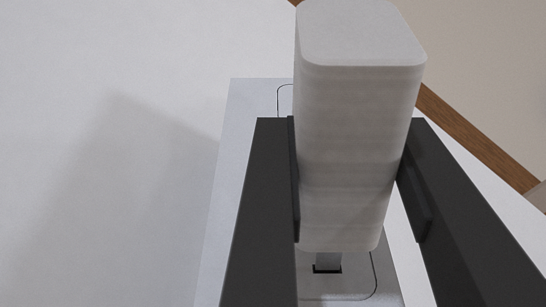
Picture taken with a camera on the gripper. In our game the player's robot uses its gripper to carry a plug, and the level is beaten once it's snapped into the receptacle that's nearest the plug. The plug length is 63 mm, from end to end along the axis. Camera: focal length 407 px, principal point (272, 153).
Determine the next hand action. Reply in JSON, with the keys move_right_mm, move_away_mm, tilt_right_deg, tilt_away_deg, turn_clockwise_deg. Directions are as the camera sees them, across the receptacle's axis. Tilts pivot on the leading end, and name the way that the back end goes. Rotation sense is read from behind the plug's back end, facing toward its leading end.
{"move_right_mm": 0.0, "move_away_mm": -0.1, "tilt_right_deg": 0, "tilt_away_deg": 0, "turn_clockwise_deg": 0}

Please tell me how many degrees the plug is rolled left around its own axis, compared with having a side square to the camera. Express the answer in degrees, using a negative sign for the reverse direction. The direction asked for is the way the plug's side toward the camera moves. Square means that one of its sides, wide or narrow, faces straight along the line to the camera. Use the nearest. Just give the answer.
-11.7

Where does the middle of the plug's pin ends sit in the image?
(324, 248)

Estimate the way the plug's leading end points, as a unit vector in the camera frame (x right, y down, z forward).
[0.00, 0.77, 0.64]

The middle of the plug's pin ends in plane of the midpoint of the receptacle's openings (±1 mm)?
yes

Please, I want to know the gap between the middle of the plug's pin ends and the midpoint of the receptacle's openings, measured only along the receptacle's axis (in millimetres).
0.2 mm

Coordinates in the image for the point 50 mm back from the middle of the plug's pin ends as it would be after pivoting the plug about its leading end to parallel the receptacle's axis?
(345, 91)

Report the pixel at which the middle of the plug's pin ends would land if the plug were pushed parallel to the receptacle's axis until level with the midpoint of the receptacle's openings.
(324, 249)
